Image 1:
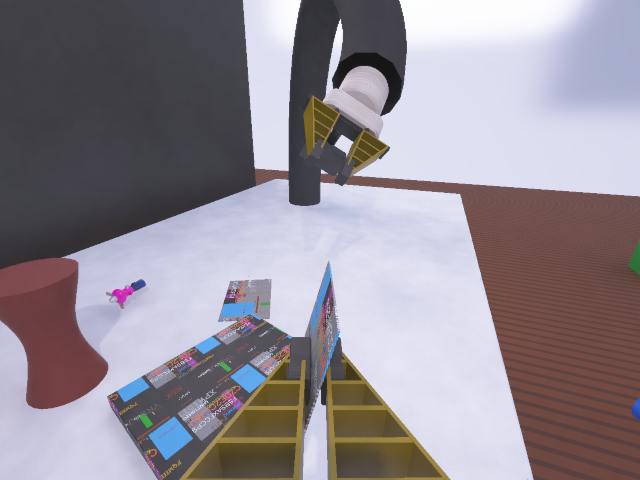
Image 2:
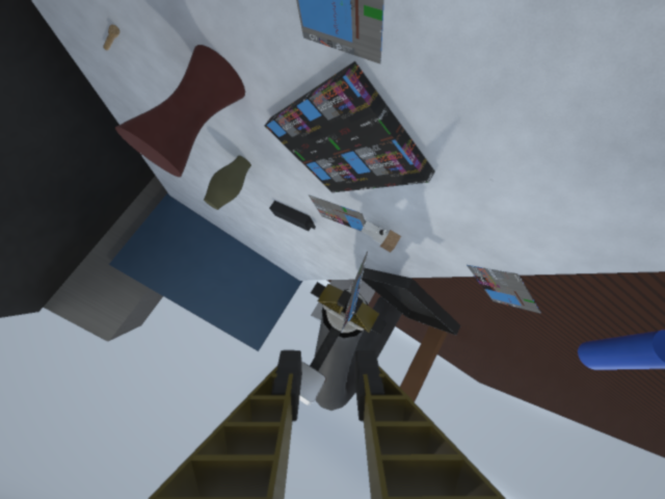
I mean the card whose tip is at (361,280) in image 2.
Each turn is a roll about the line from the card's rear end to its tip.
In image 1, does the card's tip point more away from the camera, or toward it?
away

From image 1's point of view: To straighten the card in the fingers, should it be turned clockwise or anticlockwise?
anticlockwise

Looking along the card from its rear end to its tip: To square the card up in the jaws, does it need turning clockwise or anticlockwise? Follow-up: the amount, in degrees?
16 degrees anticlockwise

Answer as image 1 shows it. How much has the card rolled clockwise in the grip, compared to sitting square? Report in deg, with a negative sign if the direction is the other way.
+16
